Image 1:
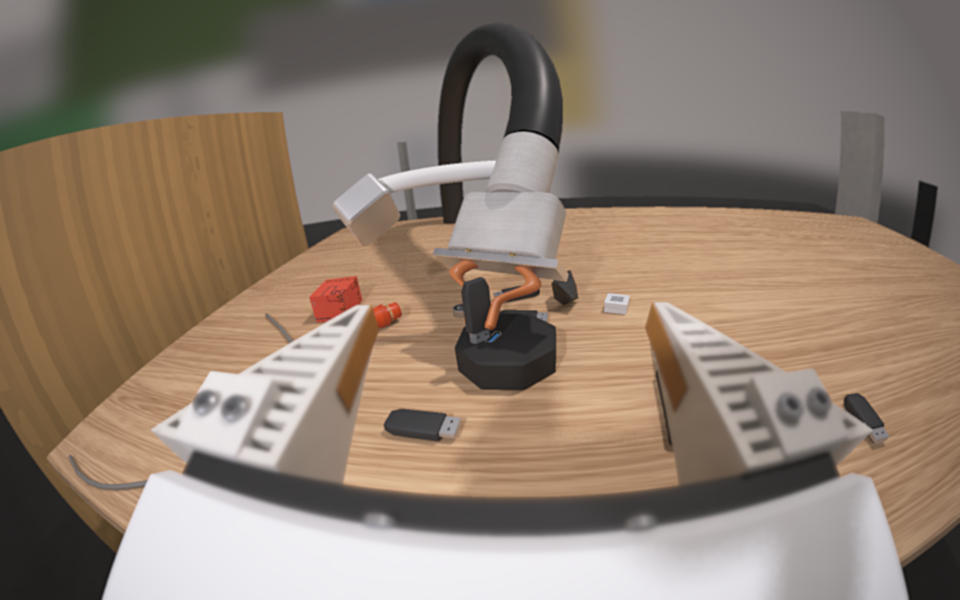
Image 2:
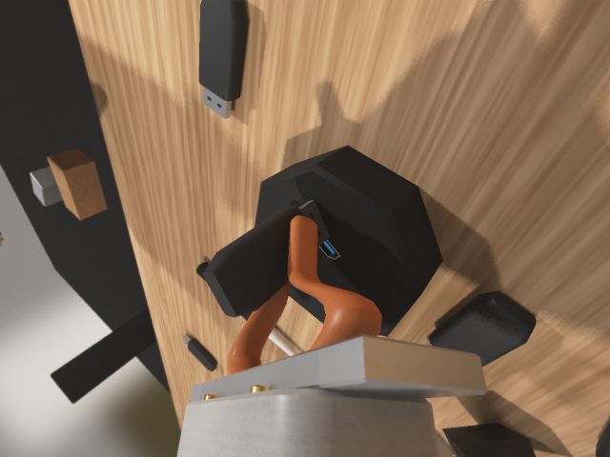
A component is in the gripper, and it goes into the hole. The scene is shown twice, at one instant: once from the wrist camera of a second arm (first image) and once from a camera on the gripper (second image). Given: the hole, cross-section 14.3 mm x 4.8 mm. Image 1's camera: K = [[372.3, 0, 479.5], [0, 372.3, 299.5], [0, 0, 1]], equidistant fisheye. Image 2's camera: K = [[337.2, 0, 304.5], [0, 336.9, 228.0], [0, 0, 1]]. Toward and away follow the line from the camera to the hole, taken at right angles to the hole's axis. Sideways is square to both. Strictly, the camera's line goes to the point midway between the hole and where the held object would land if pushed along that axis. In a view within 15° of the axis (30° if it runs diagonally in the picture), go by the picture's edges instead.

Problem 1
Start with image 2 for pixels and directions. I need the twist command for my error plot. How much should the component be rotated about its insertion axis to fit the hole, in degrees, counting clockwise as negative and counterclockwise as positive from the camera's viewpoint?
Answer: 23.8°
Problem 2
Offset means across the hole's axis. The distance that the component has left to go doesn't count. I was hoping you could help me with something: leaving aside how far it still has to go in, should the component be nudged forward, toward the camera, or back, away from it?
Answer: back
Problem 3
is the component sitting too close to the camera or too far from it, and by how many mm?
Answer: too close to the camera, 5.9 mm
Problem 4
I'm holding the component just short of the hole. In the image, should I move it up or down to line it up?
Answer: down
